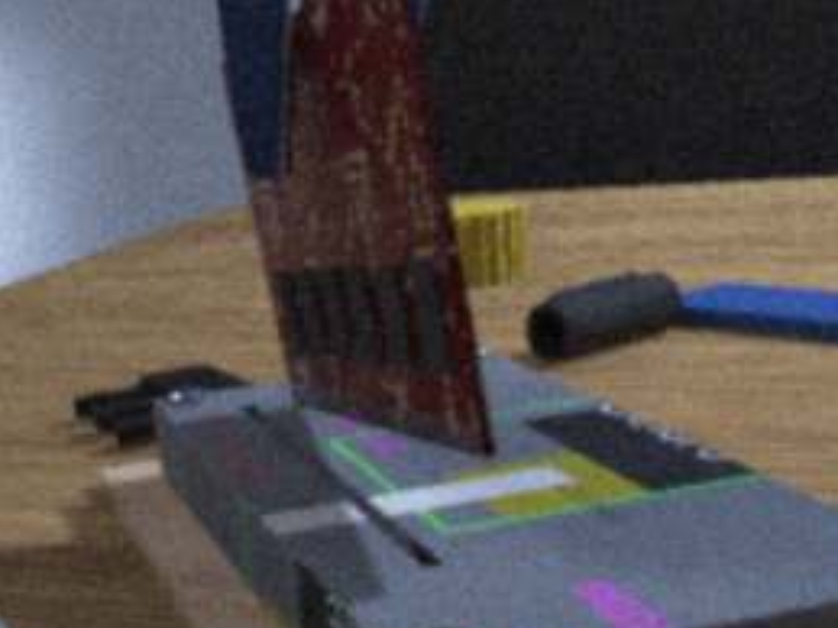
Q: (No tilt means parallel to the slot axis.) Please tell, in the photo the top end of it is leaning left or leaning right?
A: left
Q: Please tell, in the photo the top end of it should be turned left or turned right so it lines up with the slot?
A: right
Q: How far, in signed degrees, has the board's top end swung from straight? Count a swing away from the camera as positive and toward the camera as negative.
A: +6.3°
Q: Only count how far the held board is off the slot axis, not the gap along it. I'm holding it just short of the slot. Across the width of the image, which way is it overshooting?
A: To the right.
